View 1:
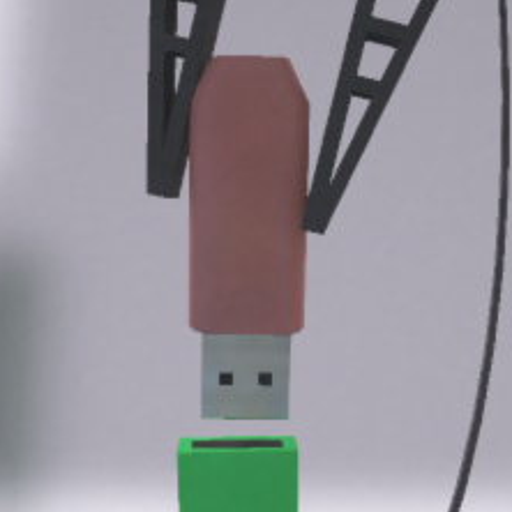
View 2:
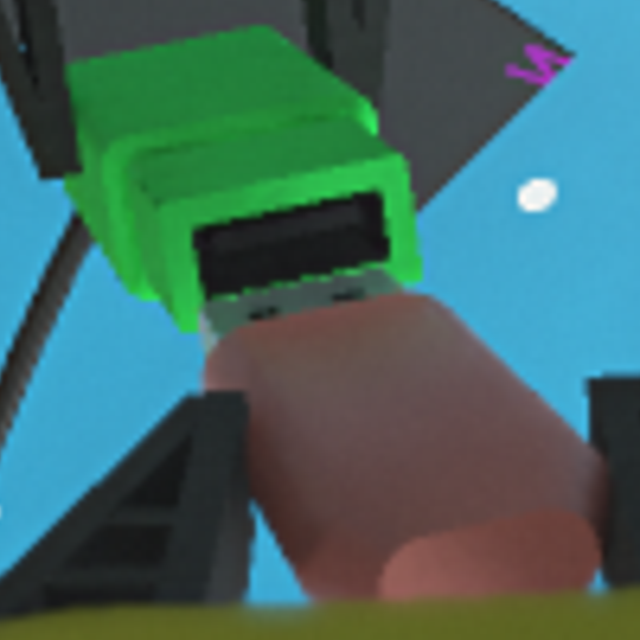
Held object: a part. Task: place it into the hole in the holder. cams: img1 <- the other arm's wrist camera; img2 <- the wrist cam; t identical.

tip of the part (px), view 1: (244, 415)
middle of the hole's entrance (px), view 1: (237, 443)
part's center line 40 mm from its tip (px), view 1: (249, 122)
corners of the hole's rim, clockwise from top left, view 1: (192, 440), (281, 438), (283, 447), (190, 449)
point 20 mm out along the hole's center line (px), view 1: (234, 295)
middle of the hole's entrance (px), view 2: (292, 244)
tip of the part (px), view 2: (295, 318)
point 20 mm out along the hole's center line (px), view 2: (368, 327)
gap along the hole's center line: 3 mm
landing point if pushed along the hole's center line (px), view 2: (285, 306)
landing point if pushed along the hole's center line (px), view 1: (244, 436)

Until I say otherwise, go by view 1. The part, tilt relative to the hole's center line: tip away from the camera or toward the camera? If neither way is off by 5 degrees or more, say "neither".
neither

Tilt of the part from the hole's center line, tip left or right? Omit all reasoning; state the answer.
left

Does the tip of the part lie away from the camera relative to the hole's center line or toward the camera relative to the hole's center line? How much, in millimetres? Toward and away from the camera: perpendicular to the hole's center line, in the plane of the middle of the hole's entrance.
away, 4 mm

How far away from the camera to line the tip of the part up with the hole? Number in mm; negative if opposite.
-4

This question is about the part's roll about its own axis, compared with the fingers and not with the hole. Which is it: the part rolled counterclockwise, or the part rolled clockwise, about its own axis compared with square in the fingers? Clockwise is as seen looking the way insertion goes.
counterclockwise

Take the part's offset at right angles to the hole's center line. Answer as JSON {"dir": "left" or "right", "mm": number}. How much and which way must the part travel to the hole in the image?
{"dir": "left", "mm": 1}

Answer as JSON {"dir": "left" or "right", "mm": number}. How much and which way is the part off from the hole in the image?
{"dir": "right", "mm": 1}

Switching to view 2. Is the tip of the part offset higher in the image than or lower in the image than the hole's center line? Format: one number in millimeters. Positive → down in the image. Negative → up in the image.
4
